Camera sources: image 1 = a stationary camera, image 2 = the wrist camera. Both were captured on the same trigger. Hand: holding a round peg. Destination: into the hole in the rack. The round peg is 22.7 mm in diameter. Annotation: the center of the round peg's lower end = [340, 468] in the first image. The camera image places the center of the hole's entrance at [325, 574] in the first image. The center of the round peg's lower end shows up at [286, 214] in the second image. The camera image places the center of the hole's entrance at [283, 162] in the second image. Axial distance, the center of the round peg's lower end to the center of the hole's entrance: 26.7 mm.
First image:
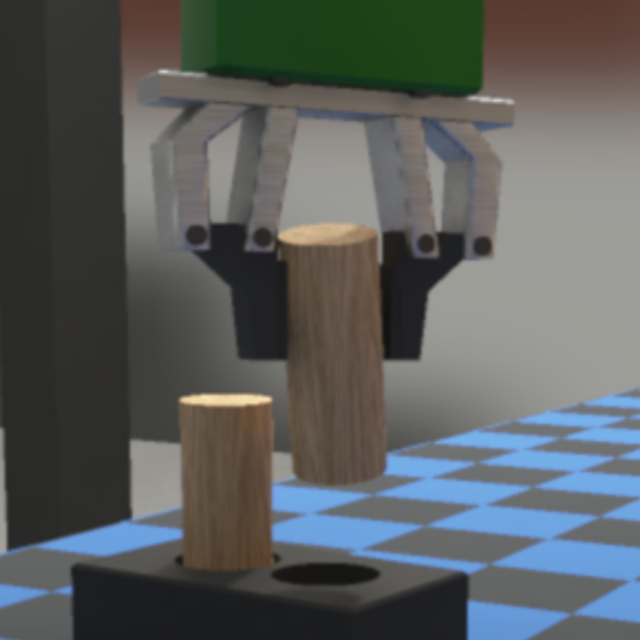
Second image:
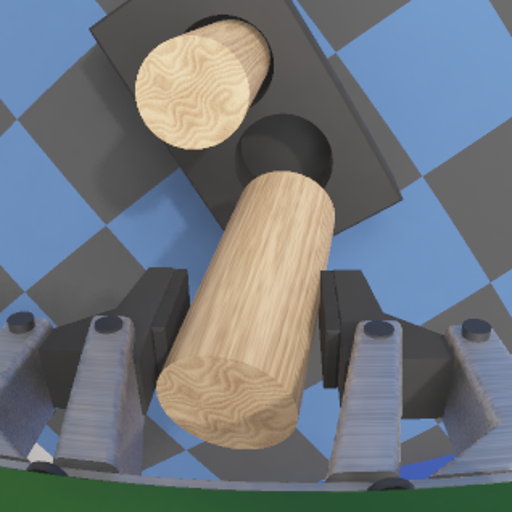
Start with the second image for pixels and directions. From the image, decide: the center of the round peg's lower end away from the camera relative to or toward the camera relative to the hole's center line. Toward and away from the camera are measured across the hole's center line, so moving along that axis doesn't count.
away

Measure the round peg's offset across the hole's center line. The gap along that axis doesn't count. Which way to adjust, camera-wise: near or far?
Near.

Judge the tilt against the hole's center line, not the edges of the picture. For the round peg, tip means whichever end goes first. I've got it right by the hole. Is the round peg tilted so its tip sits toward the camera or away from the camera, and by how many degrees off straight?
Tip toward the camera, 10°

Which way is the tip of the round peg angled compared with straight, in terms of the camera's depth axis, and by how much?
Toward the camera, 10°

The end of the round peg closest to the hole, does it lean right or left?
It leans right.

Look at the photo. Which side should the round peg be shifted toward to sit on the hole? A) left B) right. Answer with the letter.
A

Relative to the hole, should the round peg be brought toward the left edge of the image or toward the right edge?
It should be brought toward the left edge.

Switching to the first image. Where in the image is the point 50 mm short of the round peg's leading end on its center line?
[329, 264]

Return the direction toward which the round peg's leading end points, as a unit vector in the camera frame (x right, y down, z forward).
[0.02, 0.93, 0.36]

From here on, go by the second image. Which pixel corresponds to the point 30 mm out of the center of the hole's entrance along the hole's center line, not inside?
[276, 201]

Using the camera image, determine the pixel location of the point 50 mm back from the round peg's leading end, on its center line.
[235, 374]

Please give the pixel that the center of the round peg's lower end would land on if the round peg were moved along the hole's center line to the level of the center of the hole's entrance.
[290, 177]

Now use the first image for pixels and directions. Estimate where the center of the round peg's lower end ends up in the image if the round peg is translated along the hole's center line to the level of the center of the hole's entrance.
[340, 577]

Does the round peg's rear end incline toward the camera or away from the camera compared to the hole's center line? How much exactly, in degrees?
toward, 11°

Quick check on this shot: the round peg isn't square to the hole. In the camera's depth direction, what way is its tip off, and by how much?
Away from the camera, 11°

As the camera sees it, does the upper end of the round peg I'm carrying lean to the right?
No

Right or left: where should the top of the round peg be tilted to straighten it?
right
